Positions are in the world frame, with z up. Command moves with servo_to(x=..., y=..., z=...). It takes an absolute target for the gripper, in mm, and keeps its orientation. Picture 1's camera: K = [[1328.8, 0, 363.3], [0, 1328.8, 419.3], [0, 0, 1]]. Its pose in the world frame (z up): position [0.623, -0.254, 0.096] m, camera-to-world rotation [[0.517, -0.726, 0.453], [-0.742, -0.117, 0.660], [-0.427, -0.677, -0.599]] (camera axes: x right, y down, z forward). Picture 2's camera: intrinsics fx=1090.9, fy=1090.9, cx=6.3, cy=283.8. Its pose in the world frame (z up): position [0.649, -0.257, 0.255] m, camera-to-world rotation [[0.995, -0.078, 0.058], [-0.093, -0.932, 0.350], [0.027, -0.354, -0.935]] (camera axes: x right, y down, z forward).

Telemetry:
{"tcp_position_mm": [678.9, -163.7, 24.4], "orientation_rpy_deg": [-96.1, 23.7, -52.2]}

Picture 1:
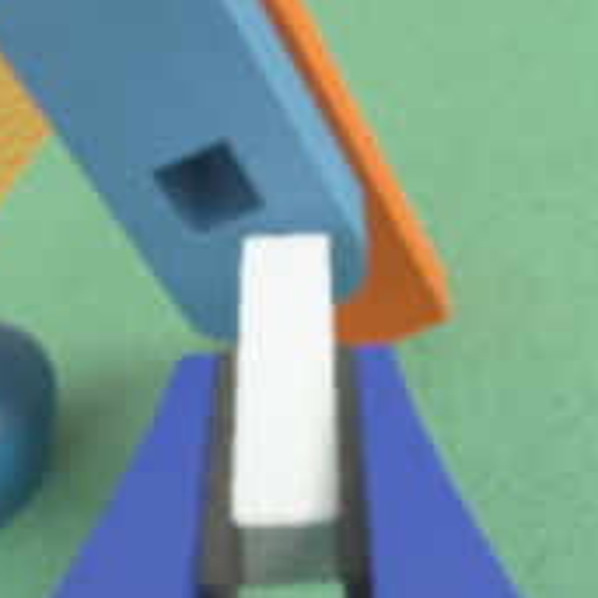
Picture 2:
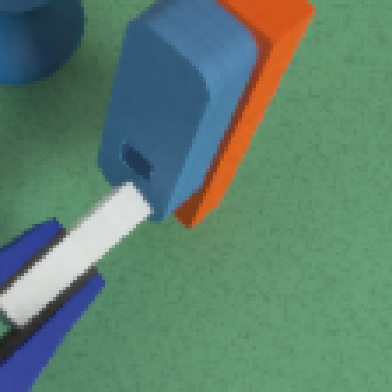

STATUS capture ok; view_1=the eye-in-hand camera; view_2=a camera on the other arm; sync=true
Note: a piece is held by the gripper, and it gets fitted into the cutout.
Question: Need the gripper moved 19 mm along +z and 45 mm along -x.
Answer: servo_to(x=633.9, y=-163.7, z=43.4)
